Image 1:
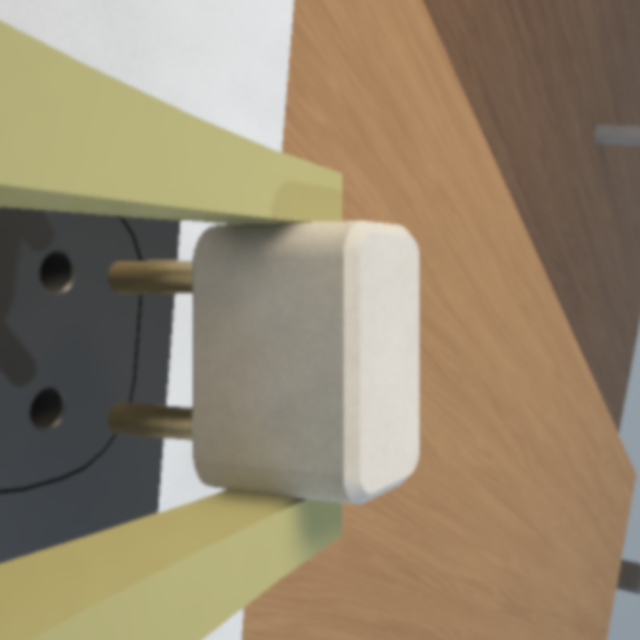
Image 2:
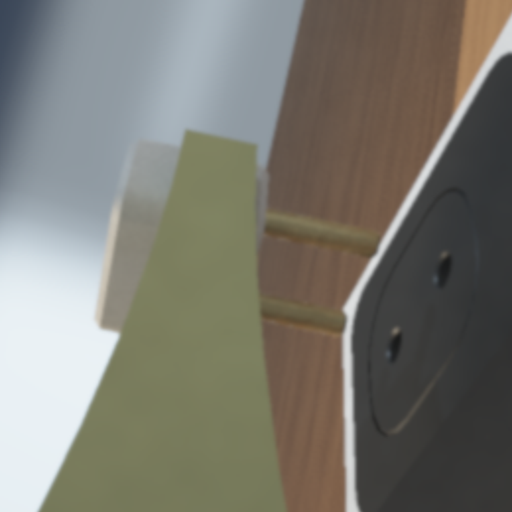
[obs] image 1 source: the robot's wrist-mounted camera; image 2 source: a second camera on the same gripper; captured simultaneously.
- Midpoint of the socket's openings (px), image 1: (53, 340)
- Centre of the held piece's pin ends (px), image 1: (117, 347)
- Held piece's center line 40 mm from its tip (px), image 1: (378, 358)
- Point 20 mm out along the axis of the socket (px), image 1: (169, 360)
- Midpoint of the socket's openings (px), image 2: (417, 309)
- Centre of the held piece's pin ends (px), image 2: (360, 286)
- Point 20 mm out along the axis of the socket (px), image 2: (301, 274)
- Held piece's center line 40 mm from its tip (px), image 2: (122, 235)
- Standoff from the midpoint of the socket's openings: 10 mm
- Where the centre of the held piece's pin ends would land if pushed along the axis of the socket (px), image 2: (416, 303)
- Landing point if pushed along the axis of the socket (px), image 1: (62, 338)
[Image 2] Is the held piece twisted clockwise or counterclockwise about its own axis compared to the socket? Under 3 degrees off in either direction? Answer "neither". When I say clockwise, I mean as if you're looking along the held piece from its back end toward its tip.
neither
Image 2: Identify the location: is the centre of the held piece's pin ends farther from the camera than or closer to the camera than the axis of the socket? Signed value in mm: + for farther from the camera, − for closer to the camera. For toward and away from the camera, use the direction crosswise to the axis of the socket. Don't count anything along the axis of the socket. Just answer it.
+1
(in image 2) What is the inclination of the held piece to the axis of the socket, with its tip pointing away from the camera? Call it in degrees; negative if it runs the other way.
-3
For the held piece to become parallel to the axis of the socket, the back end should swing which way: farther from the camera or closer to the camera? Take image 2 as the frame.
Closer
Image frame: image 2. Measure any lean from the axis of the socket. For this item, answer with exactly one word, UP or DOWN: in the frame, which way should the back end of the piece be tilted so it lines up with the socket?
UP
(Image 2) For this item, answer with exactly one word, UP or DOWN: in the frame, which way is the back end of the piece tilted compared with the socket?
DOWN
